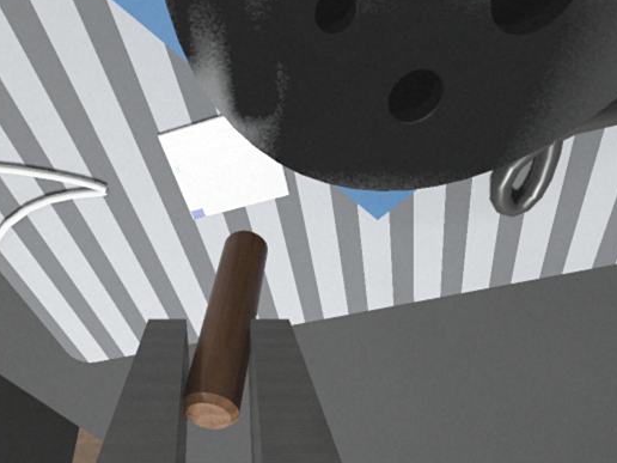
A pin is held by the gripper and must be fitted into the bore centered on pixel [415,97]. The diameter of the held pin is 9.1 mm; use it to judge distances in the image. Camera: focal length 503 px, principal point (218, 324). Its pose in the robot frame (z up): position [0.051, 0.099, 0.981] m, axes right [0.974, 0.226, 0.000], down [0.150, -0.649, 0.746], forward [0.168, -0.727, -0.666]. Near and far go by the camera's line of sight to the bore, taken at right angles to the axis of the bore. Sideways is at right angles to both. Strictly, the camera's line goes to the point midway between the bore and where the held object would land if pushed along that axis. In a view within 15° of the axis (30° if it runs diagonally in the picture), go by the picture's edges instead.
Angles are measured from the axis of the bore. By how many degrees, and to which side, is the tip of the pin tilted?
9° to the right
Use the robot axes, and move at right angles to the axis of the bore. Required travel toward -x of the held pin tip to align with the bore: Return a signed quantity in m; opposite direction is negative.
-0.033
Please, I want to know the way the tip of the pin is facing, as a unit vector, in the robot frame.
[0.18, 0.02, -0.98]
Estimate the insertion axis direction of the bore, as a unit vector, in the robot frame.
[0.00, 0.00, -1.00]
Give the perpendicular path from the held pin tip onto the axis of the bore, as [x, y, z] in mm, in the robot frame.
[32.6, 25.3, 0.0]
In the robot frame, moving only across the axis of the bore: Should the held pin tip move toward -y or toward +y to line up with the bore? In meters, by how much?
0.025 m +y
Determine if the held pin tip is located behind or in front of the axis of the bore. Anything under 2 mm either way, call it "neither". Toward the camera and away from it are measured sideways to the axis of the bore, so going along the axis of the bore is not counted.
neither
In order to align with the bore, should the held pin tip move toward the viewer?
yes
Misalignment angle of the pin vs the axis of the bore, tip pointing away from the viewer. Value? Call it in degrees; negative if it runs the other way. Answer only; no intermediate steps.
5
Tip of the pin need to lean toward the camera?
Yes
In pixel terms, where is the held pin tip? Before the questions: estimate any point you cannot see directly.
(246, 245)
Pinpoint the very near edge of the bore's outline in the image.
(412, 72)
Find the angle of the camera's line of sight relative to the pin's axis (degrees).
38
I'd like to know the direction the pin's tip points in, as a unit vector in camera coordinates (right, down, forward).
[0.17, -0.72, 0.67]
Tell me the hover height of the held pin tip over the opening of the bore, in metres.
0.029
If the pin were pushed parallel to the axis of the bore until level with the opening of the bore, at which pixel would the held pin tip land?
(242, 168)
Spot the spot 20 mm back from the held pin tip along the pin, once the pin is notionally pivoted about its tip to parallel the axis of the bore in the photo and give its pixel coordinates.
(250, 317)
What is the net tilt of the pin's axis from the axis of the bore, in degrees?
10
